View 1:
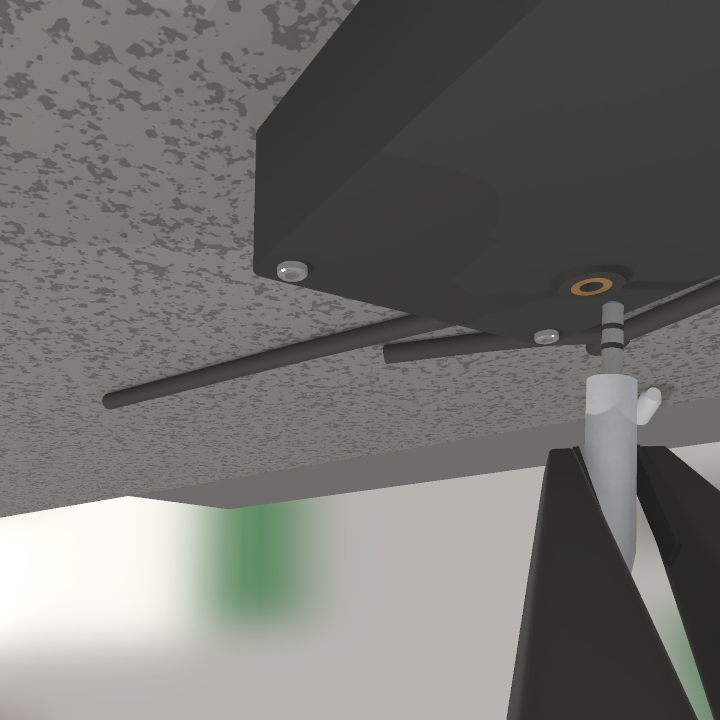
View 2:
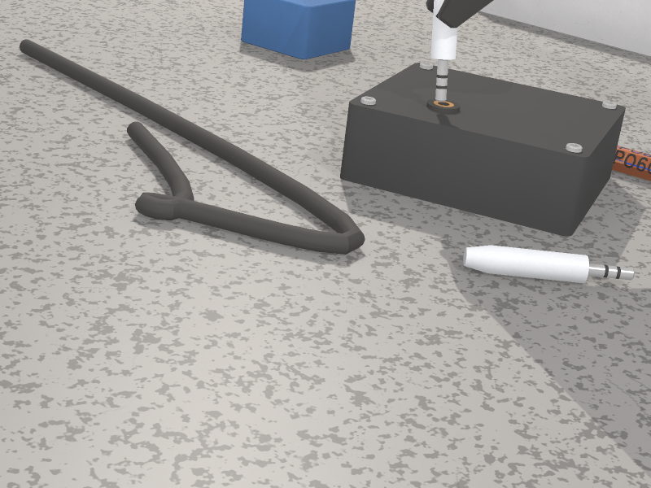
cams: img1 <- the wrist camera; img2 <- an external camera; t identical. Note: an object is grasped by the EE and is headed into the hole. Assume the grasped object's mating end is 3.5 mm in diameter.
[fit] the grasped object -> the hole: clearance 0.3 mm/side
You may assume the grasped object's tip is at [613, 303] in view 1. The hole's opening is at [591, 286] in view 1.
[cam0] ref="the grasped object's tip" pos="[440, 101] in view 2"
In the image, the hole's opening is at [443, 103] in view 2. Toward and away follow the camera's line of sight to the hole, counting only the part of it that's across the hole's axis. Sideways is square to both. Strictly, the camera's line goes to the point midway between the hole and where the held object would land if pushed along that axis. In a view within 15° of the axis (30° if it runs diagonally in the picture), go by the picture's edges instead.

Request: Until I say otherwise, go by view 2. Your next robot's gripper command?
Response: Tilt the object's rear end 5° right and 7° towards the camera, pivoting on its tip. Move the object 1.1 mm right and 4.9 mm away from the camera. Then guide it straight in.
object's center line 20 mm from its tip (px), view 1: [611, 415]
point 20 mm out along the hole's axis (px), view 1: [608, 398]
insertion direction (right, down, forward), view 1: [-0.03, -0.94, 0.34]
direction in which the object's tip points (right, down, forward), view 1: [0.12, -0.95, 0.28]
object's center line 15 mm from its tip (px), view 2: [443, 55]
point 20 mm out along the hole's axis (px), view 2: [453, 44]
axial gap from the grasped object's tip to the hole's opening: 2.1 mm
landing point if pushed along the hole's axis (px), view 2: [439, 107]
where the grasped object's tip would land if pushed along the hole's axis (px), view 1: [611, 292]

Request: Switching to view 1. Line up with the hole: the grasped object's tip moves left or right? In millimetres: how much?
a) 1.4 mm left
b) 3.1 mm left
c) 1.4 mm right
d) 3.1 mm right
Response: b

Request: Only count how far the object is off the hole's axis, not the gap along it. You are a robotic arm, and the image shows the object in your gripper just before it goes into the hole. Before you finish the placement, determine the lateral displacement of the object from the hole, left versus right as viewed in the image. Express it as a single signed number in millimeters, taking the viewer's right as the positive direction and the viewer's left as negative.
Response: +3.1 mm
